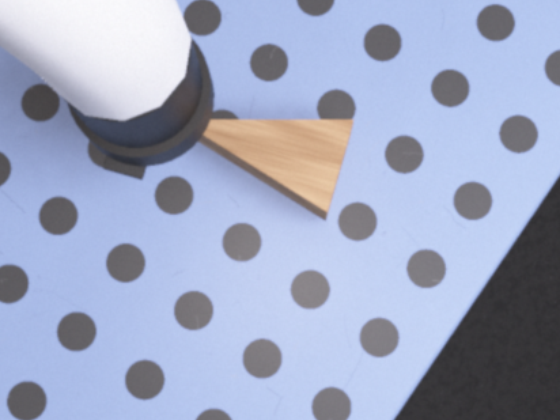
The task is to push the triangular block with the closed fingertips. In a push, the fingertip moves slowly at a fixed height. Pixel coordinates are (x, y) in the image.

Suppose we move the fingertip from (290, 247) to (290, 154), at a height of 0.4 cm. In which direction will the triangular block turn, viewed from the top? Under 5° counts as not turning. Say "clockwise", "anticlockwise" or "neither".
anticlockwise
